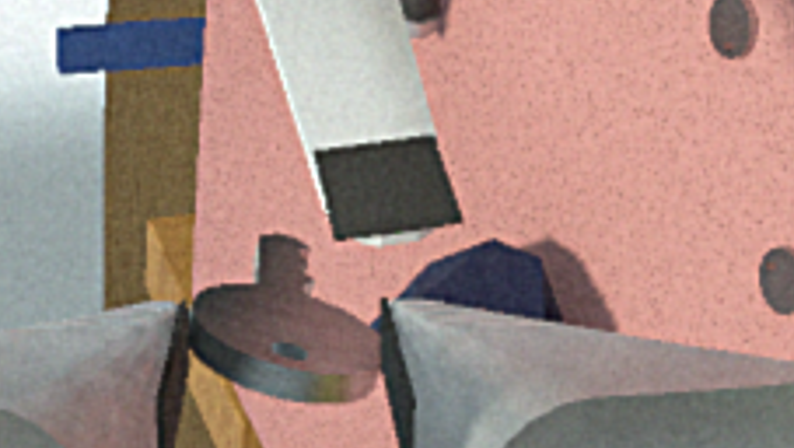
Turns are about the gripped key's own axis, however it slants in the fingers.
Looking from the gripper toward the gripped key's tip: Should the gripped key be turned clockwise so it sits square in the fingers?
No
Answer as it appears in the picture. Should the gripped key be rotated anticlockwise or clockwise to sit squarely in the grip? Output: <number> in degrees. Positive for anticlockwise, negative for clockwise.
15.3
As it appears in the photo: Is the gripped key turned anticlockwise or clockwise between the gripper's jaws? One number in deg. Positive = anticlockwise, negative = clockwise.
-15.3
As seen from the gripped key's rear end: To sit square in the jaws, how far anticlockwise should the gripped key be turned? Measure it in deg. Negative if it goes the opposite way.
15.3
